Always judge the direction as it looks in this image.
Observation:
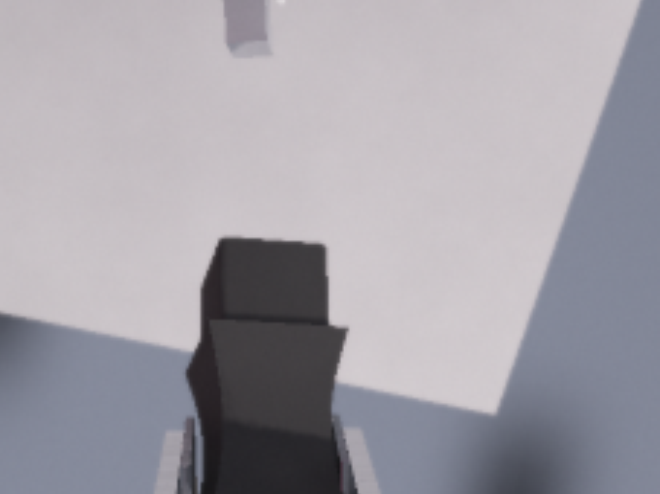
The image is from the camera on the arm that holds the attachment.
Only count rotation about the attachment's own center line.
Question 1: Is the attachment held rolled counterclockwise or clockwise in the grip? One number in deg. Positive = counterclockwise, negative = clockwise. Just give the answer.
-11.0
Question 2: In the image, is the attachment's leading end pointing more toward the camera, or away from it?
away
